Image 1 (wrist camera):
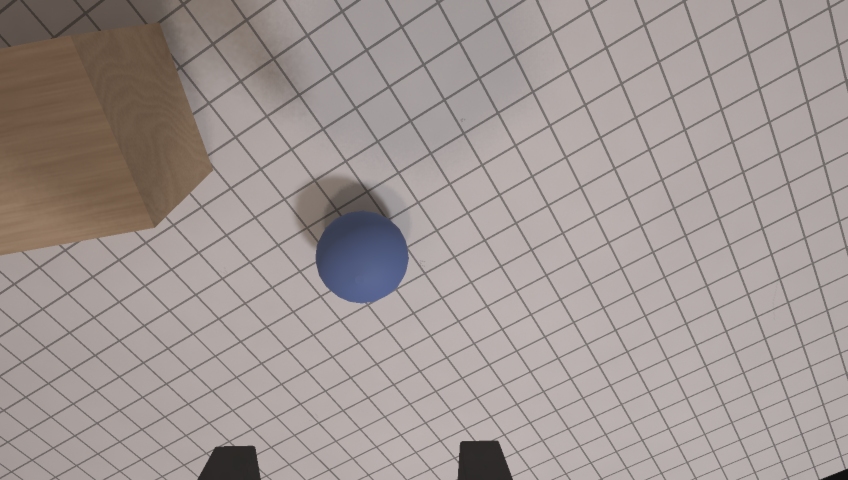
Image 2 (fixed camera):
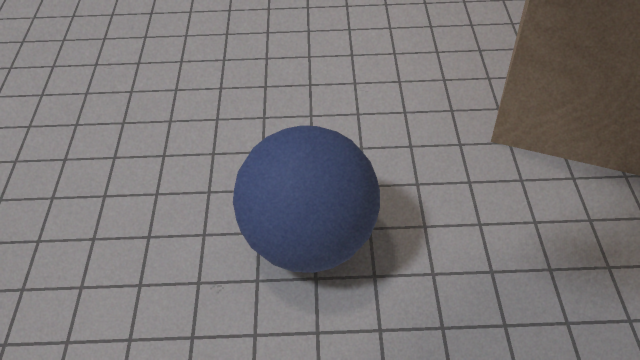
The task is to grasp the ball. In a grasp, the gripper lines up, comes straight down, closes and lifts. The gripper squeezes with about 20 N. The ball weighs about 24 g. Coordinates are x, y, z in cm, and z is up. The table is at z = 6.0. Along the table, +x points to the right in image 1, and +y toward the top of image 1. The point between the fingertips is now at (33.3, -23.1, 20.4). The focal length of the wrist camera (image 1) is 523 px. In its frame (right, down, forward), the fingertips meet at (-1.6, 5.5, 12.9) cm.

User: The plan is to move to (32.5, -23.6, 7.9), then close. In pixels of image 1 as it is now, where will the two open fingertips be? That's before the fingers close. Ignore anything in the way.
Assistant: (309, 251) and (414, 251)

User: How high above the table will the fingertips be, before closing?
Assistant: 1.9 cm

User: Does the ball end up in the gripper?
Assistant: Yes.
